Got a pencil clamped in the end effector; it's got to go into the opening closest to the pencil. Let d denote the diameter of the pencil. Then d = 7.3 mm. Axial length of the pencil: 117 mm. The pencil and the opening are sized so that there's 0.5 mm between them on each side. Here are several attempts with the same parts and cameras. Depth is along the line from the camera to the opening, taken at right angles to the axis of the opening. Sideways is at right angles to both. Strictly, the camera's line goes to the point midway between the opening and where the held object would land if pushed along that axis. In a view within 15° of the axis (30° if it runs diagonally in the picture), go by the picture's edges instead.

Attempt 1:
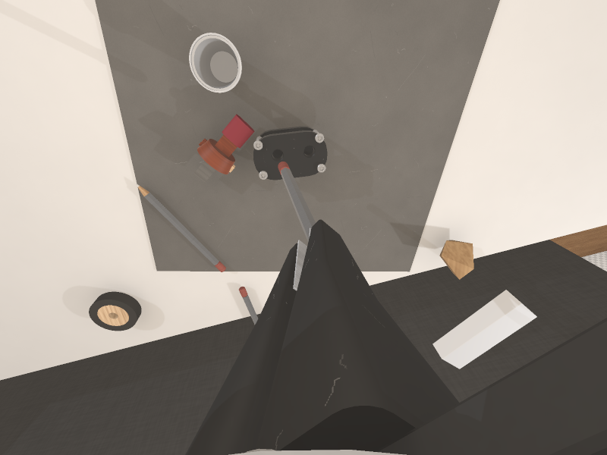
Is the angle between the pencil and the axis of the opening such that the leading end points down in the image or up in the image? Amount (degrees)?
up, 7.4 degrees
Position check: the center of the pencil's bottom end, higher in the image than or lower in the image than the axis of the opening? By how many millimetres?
lower, 3 mm
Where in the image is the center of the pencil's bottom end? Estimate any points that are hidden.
[282, 165]
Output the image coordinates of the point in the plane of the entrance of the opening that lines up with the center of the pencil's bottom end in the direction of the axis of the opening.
[281, 158]
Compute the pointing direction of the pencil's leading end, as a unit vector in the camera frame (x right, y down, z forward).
[-0.23, -0.58, 0.78]

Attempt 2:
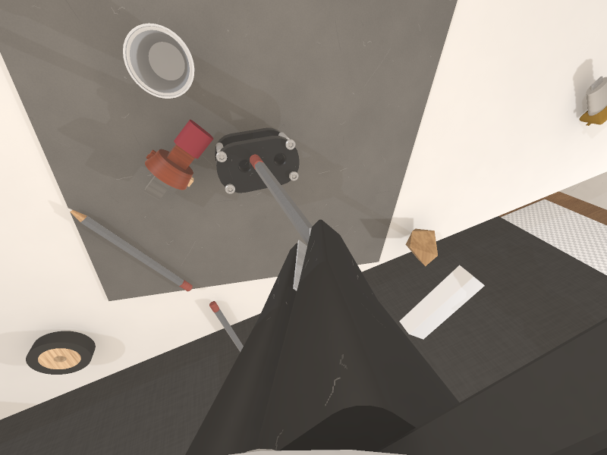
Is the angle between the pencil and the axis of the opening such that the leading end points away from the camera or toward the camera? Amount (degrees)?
toward, 9.4 degrees
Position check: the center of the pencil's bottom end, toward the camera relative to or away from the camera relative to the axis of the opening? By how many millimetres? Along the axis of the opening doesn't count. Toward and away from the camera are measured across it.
toward, 3 mm
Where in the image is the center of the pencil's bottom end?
[254, 158]
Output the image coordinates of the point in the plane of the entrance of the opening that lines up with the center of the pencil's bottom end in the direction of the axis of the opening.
[253, 157]
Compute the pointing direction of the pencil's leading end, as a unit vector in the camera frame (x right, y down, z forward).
[-0.43, -0.61, 0.67]

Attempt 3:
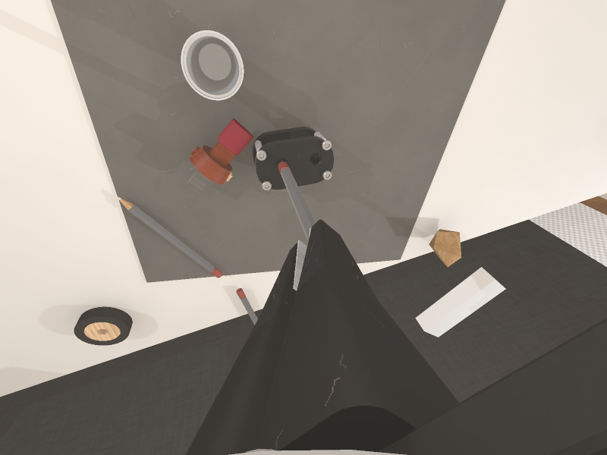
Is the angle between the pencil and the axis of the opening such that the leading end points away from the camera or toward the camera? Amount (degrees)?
0.0 degrees
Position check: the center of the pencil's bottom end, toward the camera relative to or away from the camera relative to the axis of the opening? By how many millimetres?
0 mm
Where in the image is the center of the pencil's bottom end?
[282, 165]
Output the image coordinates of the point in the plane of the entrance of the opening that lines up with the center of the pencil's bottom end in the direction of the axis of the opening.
[282, 164]
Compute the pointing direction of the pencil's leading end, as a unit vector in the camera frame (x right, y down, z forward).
[-0.23, -0.58, 0.78]

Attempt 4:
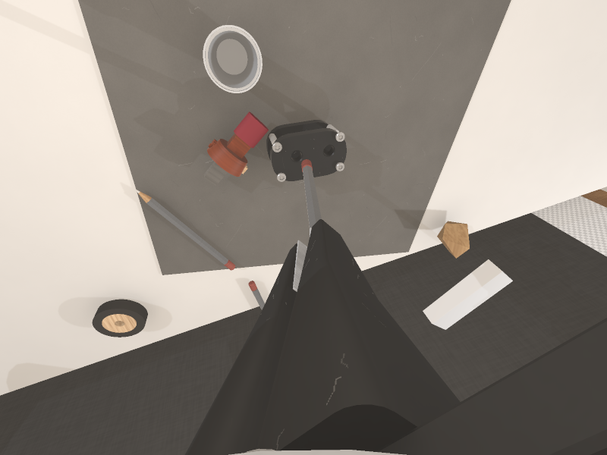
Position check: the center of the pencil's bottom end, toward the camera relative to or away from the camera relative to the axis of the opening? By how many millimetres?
away, 4 mm
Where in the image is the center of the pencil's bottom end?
[306, 163]
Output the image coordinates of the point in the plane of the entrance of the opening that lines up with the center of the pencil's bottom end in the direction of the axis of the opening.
[303, 158]
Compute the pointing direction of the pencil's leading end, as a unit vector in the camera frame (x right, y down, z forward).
[-0.05, -0.60, 0.80]

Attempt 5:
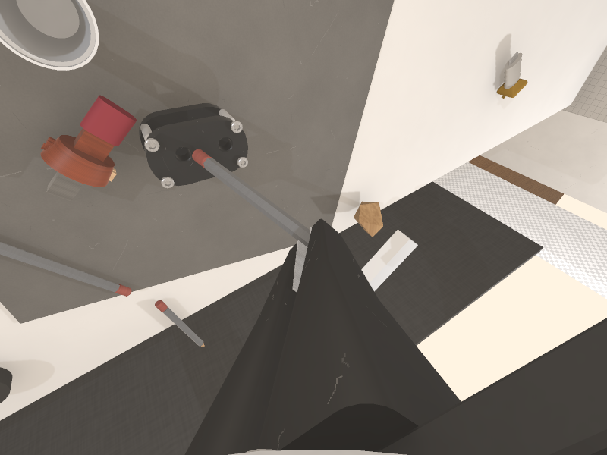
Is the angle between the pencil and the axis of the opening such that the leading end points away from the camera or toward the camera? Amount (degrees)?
toward, 11.3 degrees
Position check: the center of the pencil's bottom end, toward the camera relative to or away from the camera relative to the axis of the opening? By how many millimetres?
away, 2 mm
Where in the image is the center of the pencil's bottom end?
[196, 154]
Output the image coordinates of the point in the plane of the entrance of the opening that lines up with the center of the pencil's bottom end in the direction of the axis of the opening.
[195, 152]
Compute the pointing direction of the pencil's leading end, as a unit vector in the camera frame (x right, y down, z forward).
[-0.74, -0.56, 0.39]

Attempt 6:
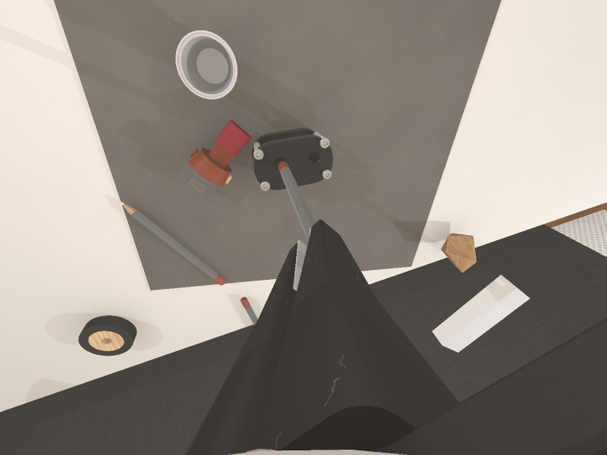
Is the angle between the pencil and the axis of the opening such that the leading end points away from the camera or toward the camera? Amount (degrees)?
toward, 4.8 degrees
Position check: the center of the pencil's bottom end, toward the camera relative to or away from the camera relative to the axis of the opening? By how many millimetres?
away, 2 mm
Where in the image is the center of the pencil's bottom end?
[282, 165]
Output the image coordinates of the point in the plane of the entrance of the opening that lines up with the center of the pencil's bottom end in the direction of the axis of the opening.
[282, 165]
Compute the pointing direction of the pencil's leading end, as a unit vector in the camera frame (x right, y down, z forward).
[-0.23, -0.58, 0.78]

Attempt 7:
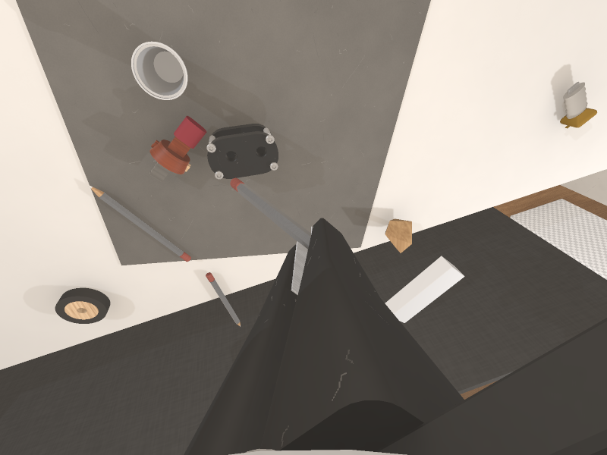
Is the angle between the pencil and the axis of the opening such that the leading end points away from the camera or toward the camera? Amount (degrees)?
away, 5.8 degrees
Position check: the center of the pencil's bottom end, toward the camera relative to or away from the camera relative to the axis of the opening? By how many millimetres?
away, 1 mm
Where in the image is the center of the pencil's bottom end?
[234, 182]
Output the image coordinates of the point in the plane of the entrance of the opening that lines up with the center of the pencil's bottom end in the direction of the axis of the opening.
[233, 157]
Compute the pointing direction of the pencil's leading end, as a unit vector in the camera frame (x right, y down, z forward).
[-0.57, -0.44, 0.69]

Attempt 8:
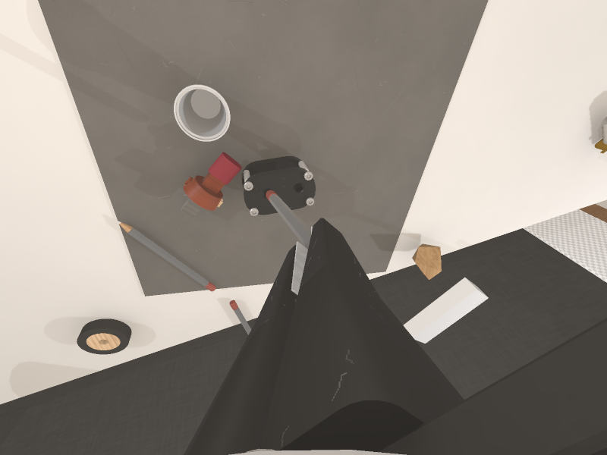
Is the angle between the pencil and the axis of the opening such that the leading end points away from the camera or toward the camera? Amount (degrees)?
away, 11.0 degrees
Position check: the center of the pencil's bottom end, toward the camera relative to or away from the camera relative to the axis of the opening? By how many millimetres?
toward, 5 mm
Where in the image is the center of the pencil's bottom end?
[270, 194]
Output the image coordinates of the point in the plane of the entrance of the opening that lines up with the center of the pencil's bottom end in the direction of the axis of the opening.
[268, 187]
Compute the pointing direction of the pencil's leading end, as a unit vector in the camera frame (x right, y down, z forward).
[-0.33, -0.38, 0.86]
